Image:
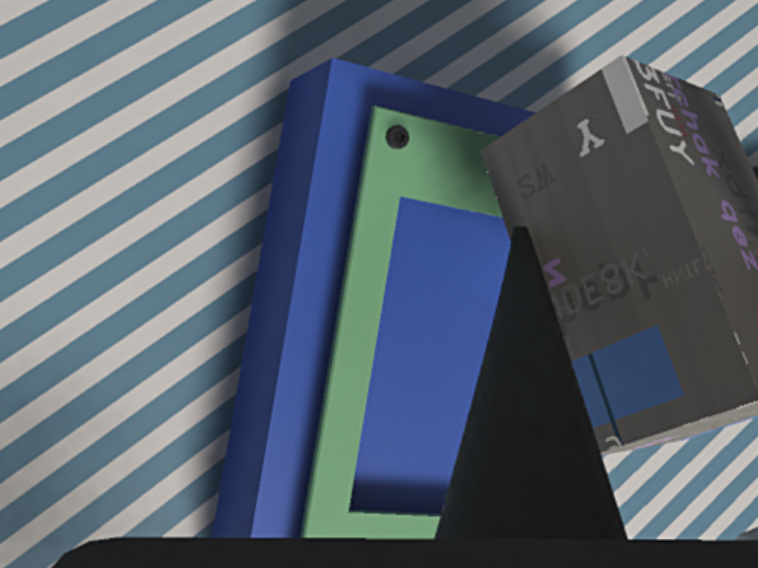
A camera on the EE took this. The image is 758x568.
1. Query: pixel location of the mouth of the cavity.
[464, 363]
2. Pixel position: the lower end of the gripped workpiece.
[583, 297]
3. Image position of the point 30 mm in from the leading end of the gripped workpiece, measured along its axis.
[725, 228]
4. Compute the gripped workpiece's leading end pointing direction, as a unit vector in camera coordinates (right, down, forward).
[-0.65, 0.42, 0.63]
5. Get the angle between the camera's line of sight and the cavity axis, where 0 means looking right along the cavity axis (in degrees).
29.1°
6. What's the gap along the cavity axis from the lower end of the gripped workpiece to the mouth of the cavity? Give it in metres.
0.0276 m
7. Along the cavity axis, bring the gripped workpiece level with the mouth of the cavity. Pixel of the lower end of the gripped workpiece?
[508, 287]
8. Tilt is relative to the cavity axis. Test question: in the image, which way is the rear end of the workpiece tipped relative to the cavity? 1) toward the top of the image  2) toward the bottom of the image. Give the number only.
1
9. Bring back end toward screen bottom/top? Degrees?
Toward screen bottom, 30.1°
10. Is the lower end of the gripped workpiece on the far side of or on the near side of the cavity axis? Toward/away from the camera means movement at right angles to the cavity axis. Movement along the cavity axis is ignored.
Far side
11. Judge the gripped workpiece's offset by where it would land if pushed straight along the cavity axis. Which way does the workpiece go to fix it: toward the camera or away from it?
Toward the camera, 6.7 mm.
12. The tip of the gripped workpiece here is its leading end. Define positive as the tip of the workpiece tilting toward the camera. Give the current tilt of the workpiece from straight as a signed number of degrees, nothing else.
16.2
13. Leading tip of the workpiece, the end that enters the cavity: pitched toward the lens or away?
Toward the lens
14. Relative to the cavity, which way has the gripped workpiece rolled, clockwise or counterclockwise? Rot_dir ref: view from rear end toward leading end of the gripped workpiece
Counterclockwise
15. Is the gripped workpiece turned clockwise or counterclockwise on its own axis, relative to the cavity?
Counterclockwise
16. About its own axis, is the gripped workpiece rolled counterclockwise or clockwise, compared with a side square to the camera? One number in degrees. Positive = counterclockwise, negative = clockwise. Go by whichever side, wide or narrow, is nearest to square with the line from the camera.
-15.3
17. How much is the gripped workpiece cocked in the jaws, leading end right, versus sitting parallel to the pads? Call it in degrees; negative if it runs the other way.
-45.5
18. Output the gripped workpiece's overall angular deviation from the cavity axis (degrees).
33.8°
